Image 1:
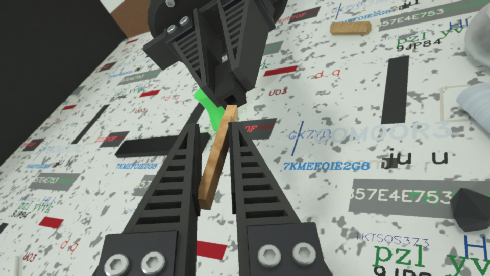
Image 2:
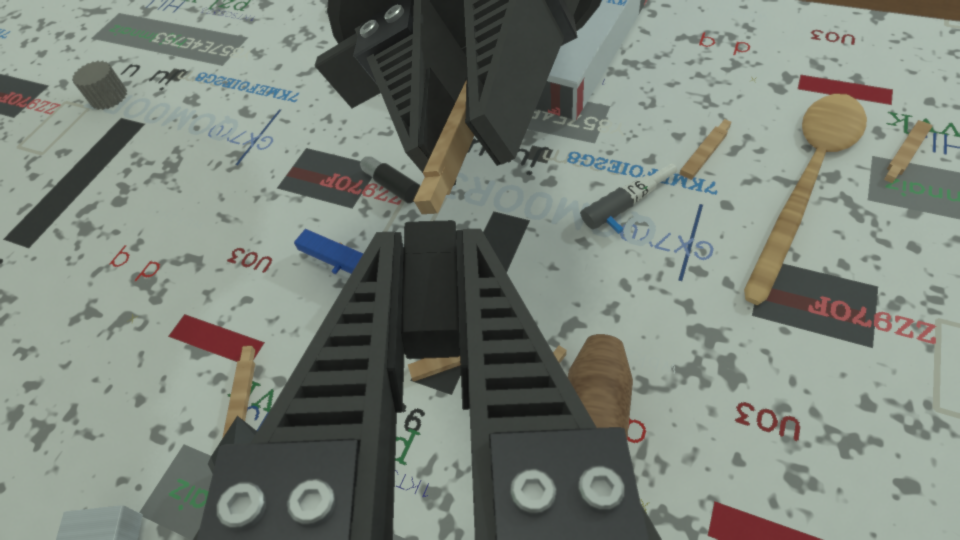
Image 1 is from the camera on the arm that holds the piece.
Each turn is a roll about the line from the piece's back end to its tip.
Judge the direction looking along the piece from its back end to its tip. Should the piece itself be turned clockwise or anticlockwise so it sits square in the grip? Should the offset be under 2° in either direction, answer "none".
Clockwise
